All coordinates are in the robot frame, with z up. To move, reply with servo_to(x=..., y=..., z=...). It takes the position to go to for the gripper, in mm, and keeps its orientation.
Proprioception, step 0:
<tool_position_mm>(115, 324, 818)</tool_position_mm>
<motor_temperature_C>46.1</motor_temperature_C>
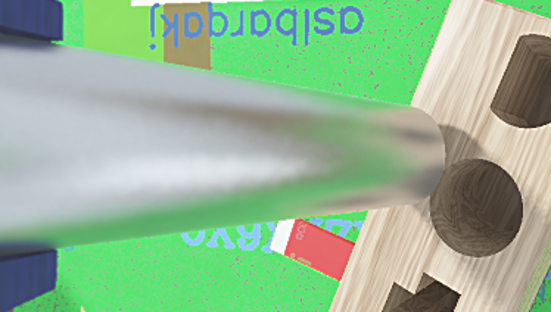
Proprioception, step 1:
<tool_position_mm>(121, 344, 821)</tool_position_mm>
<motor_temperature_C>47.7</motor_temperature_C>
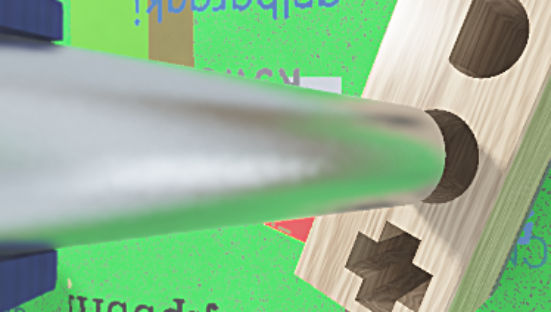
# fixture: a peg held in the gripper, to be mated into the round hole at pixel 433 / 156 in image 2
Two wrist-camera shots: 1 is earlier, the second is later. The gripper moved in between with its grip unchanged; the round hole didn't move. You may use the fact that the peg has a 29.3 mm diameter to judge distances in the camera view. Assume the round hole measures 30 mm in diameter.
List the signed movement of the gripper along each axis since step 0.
(6, 20, 3)
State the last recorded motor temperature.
47.7 C
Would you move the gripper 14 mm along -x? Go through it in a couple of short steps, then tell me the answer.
Now at (121, 344, 821)
Move by (-14, 0, 0)
x: 121 - 14 = 107
y: 344 + 0 = 344
z: 821 + 0 = 821
So: servo_to(x=107, y=344, z=821)
